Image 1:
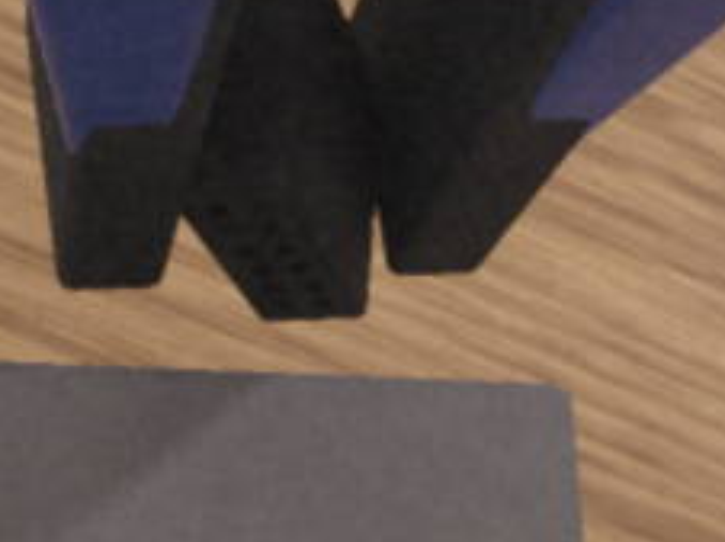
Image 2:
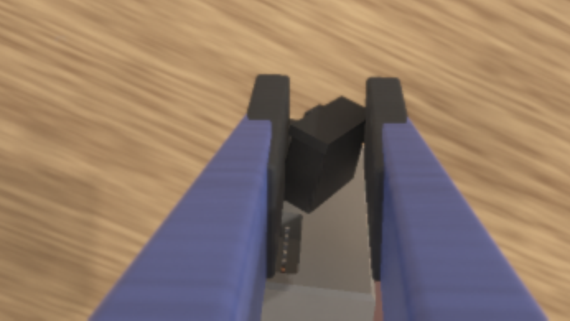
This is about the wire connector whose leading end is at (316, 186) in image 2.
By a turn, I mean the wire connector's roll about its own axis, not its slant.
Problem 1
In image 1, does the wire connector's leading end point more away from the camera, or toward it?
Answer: toward

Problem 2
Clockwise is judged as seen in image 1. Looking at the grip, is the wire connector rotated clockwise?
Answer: no
